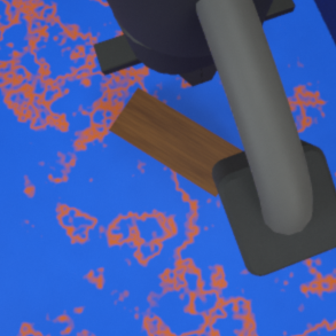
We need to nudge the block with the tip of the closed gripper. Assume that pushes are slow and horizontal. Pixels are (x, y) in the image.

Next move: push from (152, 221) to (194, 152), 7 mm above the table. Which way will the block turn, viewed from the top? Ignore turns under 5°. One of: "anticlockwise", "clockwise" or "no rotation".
anticlockwise
